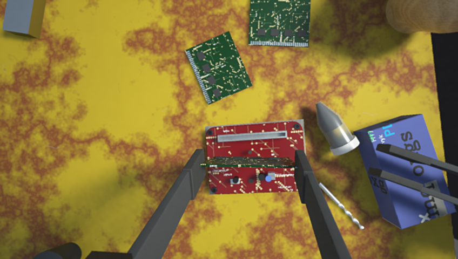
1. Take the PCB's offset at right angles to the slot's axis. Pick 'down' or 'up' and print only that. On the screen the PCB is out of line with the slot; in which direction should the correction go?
up
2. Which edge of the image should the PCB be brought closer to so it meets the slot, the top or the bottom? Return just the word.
top
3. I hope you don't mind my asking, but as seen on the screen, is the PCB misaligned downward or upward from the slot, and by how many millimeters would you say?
Downward, 17 mm
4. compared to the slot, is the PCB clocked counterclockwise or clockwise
clockwise
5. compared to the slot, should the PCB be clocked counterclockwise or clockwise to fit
counterclockwise
